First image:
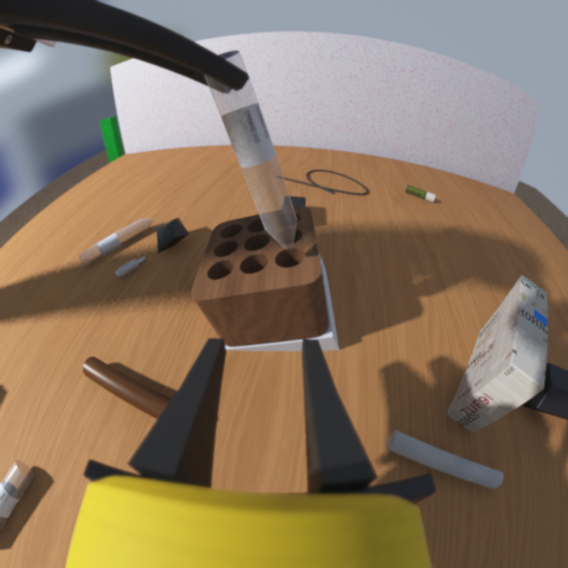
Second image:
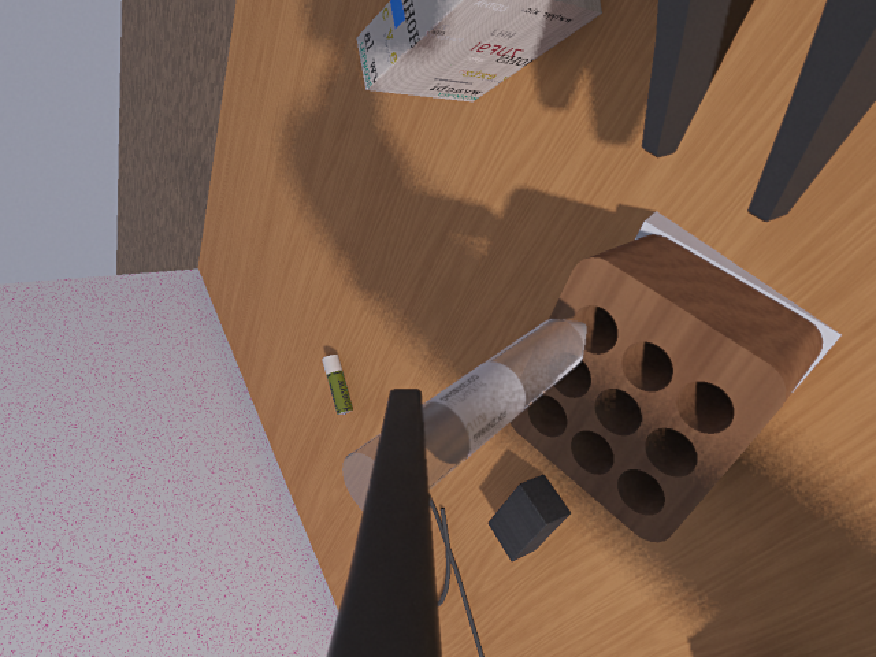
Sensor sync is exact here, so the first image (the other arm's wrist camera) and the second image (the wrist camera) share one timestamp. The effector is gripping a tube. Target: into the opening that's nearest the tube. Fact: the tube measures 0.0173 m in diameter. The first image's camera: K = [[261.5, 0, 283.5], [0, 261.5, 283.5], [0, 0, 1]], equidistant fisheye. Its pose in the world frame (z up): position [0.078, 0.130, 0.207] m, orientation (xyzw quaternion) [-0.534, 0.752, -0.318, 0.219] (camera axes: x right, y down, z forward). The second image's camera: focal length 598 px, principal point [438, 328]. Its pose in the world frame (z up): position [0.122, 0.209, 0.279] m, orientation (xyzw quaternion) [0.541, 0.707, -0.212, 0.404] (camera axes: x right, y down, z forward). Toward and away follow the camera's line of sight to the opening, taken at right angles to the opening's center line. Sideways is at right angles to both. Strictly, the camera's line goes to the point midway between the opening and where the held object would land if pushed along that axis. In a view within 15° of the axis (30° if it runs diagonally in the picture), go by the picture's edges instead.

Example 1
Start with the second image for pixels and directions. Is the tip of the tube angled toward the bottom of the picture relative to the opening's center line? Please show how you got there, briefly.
Tip at [580, 327]
50 mm back along its center line: [501, 388]
If it were straight, that would be at [492, 374]
The difference has a component of 15.7 px toward the bottom of the picture
At about 3.58 px/mm, that's 15.7 / 3.58 = 4.4 mm
Its rear end leans asin(4.4 / 50) = 5° that way, so its tip points toward the top of the picture
Answer: No
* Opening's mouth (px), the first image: [289, 257]
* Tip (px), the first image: [289, 247]
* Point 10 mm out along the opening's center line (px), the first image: [286, 243]
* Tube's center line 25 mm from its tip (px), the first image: [275, 208]
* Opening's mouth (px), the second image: [594, 330]
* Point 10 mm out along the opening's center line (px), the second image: [580, 337]
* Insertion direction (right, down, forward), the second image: [0.66, -0.27, 0.70]
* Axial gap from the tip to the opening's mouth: 9.7 mm
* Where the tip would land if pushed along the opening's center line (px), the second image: [594, 320]
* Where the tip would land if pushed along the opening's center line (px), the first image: [292, 260]
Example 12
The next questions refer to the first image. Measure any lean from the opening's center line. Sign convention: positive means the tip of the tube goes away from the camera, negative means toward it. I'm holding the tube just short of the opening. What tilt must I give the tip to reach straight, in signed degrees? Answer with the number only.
3
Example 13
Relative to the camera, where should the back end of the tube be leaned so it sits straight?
Toward the camera
